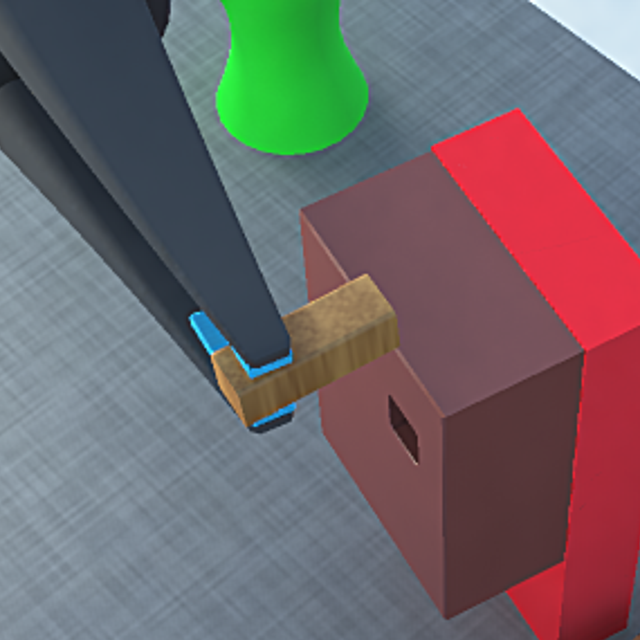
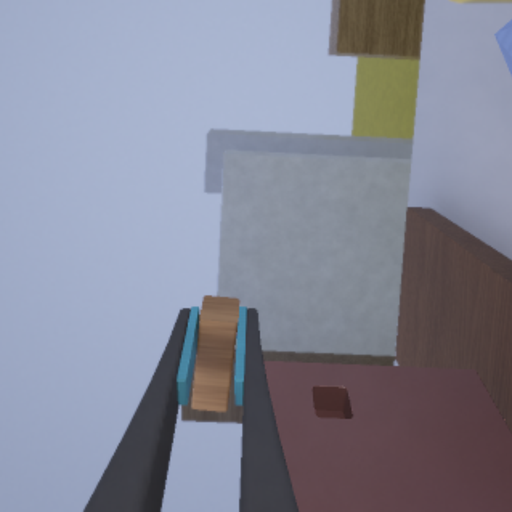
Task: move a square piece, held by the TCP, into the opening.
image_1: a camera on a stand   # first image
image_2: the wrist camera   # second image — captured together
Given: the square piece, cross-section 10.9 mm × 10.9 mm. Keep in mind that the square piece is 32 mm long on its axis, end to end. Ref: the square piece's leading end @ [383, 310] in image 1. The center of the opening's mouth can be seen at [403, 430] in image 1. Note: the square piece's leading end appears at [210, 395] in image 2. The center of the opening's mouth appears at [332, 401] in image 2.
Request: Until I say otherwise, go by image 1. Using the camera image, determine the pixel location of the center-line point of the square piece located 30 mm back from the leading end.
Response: [236, 386]
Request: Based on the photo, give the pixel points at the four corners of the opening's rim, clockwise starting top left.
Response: [388, 392], [417, 435], [418, 467], [390, 426]
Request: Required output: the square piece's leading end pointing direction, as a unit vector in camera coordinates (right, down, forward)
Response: [0.86, -0.47, 0.19]
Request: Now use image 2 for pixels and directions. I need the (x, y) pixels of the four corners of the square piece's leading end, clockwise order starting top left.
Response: [195, 379], [229, 382], [227, 412], [190, 409]
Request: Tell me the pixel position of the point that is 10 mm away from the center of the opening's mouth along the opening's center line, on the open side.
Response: [335, 376]
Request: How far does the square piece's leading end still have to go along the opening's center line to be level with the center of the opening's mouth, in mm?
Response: 2.3 mm
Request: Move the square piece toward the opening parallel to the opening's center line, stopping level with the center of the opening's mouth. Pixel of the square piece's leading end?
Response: [210, 401]
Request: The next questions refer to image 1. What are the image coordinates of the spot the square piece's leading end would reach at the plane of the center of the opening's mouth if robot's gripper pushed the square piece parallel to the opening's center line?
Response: [394, 305]
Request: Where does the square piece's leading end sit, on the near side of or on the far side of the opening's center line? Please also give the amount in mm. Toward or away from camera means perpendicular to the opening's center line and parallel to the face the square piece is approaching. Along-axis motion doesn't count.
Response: Near side, 31.1 mm
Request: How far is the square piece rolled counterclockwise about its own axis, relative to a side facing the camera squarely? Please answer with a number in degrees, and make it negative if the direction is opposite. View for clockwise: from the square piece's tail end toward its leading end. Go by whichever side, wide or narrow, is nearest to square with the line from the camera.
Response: +34
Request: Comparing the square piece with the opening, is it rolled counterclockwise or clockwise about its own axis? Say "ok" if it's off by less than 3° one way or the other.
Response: ok
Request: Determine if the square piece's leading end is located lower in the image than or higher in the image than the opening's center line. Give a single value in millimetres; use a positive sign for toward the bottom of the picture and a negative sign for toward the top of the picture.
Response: -21.9
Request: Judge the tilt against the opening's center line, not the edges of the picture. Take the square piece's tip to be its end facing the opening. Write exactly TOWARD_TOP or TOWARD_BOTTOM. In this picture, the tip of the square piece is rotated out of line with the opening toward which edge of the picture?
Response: TOWARD_TOP
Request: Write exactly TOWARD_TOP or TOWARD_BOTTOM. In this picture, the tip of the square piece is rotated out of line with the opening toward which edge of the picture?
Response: TOWARD_TOP
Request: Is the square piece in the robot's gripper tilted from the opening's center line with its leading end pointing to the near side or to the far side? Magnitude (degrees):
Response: Near side, 2°
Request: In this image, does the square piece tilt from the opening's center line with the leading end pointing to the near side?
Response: Yes
